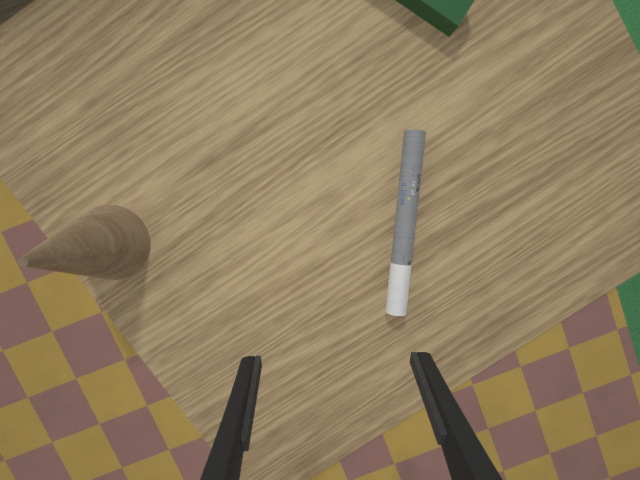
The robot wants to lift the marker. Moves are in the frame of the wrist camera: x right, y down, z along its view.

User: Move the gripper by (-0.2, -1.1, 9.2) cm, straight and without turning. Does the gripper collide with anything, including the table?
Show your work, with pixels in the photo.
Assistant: Path of the gripper's tip: (336, 358) to (326, 298)
Height above the table: 12.5 cm to 3.2 cm
Nothing is in the way.
Answer: No.
